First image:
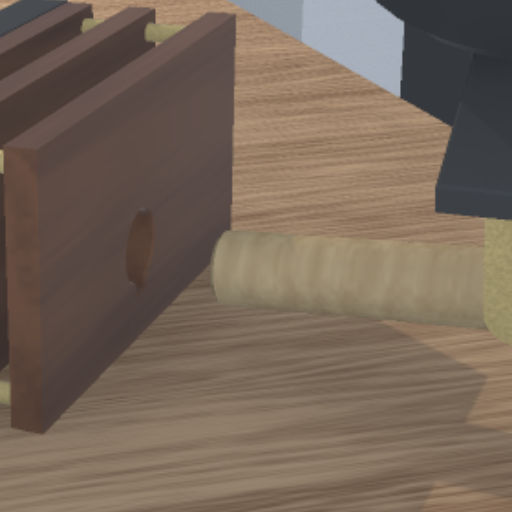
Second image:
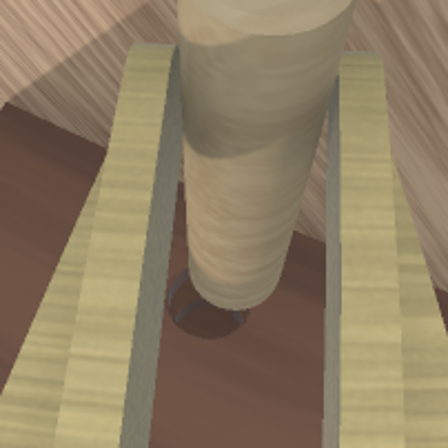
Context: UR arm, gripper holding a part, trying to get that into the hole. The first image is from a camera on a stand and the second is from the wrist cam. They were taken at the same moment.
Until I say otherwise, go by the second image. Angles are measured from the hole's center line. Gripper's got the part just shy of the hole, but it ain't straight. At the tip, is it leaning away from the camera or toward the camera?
Away
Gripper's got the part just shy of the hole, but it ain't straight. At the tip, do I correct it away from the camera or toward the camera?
Toward
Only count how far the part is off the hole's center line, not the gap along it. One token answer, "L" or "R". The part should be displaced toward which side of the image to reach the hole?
L
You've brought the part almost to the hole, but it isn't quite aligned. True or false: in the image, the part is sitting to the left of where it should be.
False
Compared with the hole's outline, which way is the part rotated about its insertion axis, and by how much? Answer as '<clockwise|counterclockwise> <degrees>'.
counterclockwise 48
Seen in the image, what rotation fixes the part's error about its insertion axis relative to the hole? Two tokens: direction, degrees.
clockwise 48
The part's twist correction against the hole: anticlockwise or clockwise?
The twist correction is clockwise.
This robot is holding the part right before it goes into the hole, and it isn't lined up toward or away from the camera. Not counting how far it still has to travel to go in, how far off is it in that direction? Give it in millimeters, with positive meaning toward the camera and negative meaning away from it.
+1.8 mm
